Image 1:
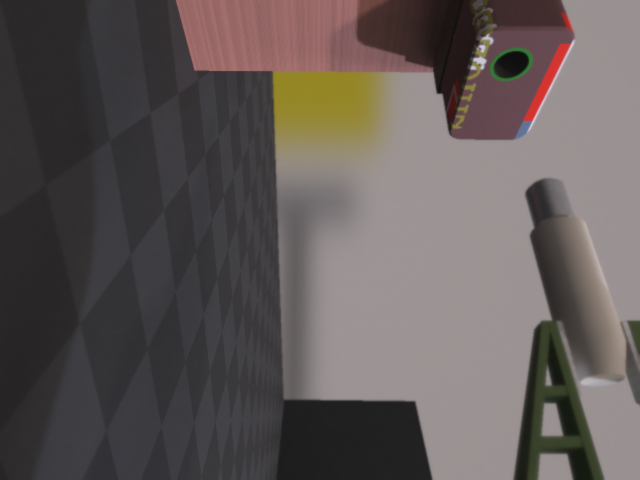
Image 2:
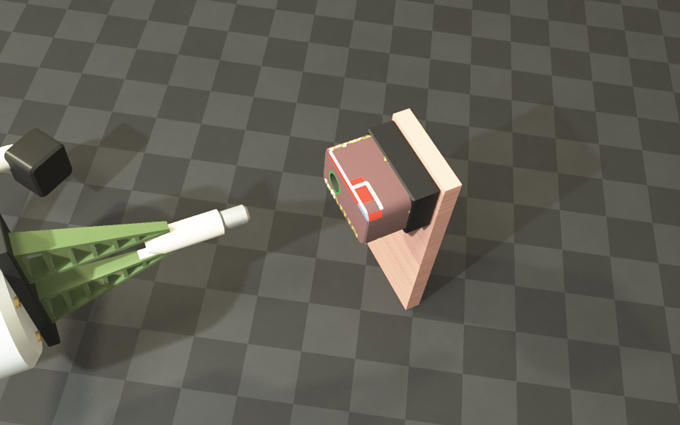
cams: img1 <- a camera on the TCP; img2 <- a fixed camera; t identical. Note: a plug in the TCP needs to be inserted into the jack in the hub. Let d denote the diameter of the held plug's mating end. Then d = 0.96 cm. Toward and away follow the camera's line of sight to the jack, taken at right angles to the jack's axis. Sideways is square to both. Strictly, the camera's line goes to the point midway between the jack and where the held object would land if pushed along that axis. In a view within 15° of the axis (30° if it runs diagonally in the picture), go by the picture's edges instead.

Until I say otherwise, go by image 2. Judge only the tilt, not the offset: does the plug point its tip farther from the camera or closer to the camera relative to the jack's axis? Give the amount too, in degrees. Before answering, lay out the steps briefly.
If it were straight, the plug would be seen about 80° from end-on
It's seen about 80° from end-on
Its rear end leans 80 - 80 = 0°
Final answer: 0°

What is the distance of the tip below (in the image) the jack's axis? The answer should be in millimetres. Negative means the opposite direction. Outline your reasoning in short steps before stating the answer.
Tip at (247,213), jack at (334,182)
Gap along the axis ≈ 46.9 mm
Pushed straight in, it lands at (333,182)
Its miss has a component of 0.7 px up in the image
Scale that way ≈ 1.98 px/mm
Offset = 0.7 / 1.98 = 0.4 mm
Final answer: -0.4

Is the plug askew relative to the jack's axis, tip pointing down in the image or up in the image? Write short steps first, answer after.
Tip at (247,213)
50 mm back along its center line: (146,245)
If it were straight, that would be at (147,248)
The difference has a component of 3.4 px up in the image
At about 2.14 px/mm, that's 3.4 / 2.14 = 1.6 mm
Its rear end leans asin(1.6 / 50) = 2° that way, so its tip points down in the image
Final answer: Down

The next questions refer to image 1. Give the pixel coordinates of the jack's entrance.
(511,64)

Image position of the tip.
(543,186)

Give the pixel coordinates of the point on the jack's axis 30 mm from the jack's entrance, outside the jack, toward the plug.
(531,138)

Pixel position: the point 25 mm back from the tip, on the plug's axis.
(569,271)

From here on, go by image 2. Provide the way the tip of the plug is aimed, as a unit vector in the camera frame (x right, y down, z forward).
[0.91, -0.30, 0.29]

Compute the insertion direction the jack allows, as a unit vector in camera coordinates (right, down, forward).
[0.90, -0.33, 0.29]

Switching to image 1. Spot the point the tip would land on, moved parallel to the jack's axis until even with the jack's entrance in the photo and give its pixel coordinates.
(510,62)
